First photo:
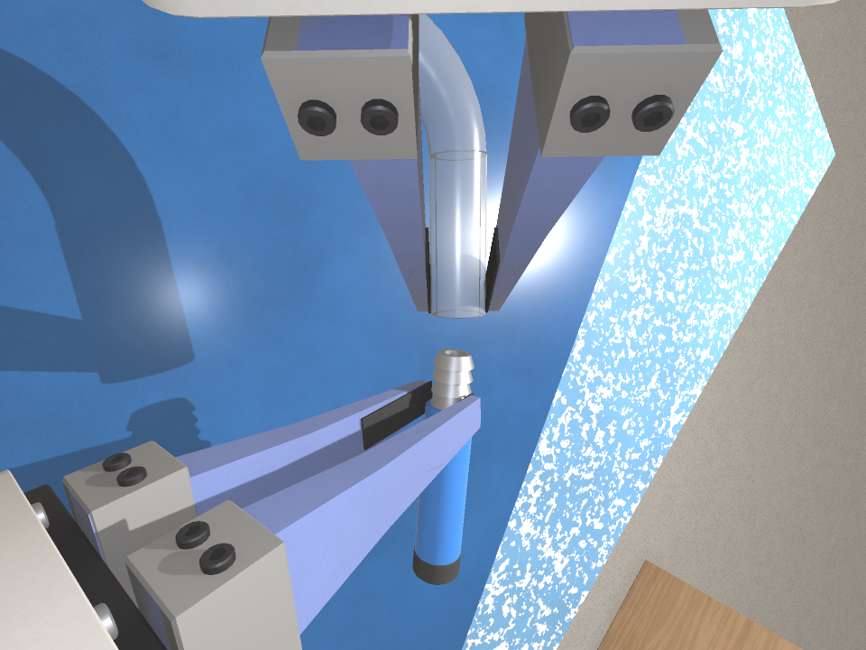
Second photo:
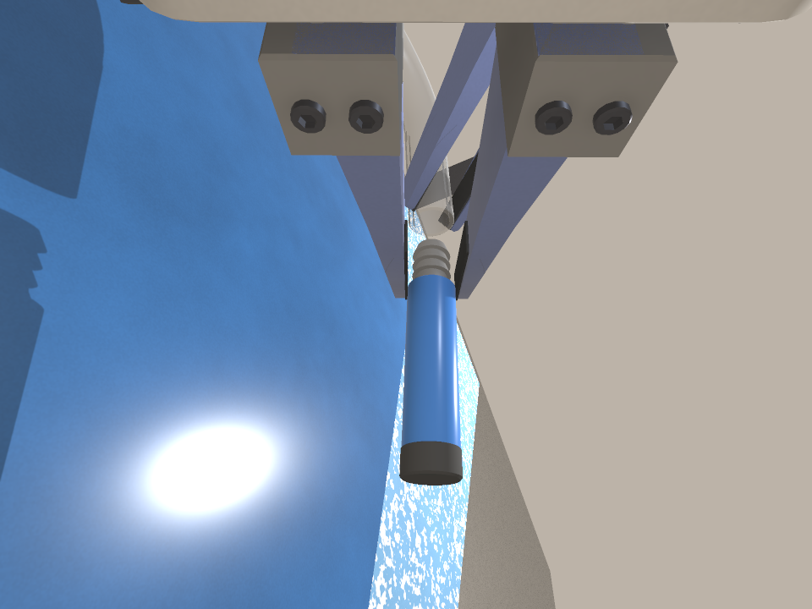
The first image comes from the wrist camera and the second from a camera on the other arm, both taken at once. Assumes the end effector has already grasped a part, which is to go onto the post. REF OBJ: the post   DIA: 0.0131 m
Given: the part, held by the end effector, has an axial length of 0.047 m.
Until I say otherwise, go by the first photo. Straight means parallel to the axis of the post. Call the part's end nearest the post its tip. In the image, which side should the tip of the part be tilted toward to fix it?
Left
